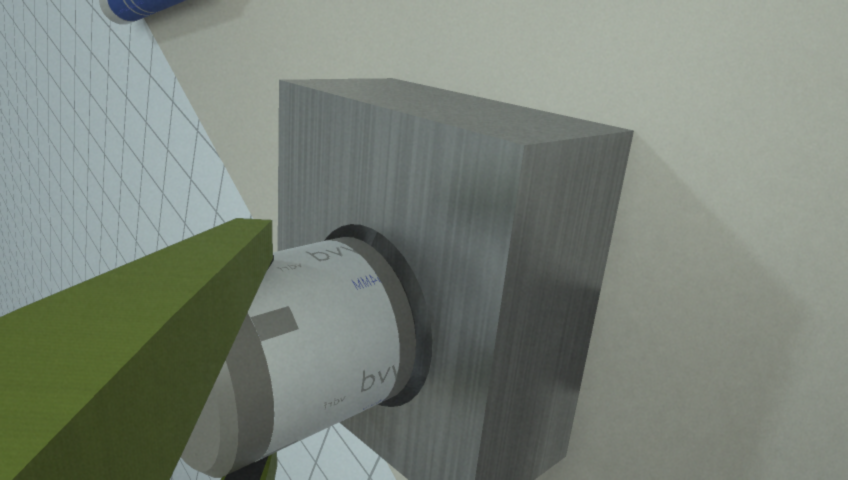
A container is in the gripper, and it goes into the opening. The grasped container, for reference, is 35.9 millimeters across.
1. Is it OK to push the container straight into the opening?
Yes. It's lined up and straight, so push it straight in.
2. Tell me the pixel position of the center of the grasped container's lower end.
[365, 316]
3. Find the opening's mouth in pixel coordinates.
[366, 316]
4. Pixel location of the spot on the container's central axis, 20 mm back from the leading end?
[285, 343]
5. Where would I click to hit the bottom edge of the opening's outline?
[395, 406]
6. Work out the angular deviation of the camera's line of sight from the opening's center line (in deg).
55
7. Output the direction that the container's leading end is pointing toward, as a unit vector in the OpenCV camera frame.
[0.72, -0.18, 0.67]
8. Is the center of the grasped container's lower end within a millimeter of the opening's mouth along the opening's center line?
yes
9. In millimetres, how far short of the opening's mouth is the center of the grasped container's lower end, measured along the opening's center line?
0.2 mm
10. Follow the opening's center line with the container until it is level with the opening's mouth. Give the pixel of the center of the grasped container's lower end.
[366, 316]
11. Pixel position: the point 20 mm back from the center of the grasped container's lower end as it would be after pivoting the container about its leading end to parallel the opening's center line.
[285, 343]
